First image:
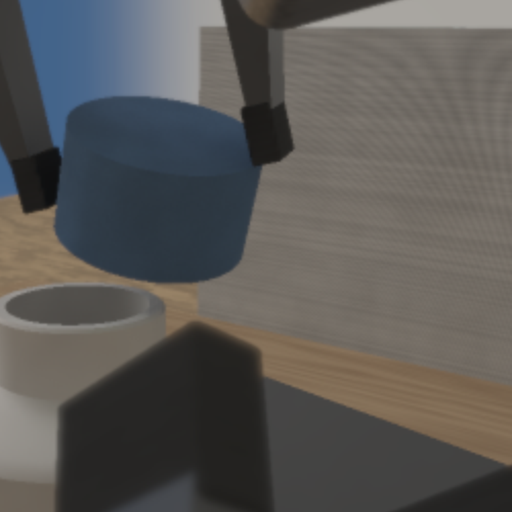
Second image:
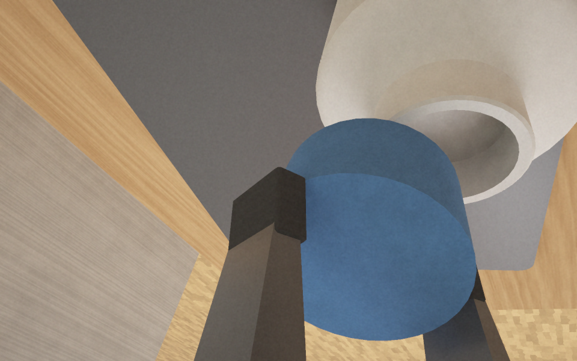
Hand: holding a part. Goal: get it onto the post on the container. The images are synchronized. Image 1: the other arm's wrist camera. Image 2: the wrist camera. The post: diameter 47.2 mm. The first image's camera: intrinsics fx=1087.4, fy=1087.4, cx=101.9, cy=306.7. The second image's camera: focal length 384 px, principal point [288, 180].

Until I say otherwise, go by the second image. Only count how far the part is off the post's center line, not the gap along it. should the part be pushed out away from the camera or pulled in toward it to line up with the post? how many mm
pulled in toward the camera, 1.1 mm
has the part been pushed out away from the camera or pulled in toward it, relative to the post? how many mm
pushed out away from the camera, 1.1 mm
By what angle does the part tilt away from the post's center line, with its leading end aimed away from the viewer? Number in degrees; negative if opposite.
17
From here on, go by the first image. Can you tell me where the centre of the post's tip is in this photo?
[77, 304]
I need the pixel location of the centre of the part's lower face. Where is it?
[148, 236]
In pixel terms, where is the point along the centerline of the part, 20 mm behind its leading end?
[159, 169]
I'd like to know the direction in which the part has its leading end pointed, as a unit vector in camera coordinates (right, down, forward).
[-0.13, 0.85, 0.51]
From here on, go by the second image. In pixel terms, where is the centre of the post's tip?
[447, 159]
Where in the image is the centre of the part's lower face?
[367, 198]
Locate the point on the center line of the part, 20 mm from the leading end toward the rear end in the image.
[360, 240]
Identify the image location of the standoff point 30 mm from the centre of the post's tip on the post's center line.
[454, 241]
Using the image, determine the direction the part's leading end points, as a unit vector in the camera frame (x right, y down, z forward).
[0.25, -0.51, 0.82]
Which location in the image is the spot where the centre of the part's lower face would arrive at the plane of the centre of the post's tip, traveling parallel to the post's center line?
[370, 162]
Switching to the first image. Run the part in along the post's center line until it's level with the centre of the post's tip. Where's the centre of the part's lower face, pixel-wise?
[148, 290]
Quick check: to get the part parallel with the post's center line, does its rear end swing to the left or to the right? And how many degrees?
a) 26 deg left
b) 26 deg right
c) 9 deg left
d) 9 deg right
c
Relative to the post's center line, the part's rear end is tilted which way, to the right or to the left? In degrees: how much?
Right, 9 deg
